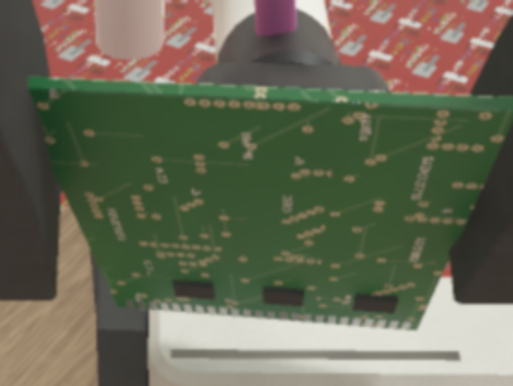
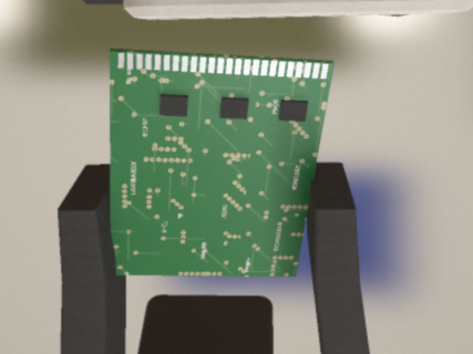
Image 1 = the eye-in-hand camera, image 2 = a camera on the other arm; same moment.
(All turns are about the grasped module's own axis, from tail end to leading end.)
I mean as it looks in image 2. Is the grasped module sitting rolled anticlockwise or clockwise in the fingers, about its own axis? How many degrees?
anticlockwise, 7°
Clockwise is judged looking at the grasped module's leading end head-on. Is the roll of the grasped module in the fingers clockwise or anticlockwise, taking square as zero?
anticlockwise
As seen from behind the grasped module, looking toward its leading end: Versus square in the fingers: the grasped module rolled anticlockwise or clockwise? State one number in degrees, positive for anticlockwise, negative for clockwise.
-7
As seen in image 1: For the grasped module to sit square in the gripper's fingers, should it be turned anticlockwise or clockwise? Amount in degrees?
anticlockwise, 7°
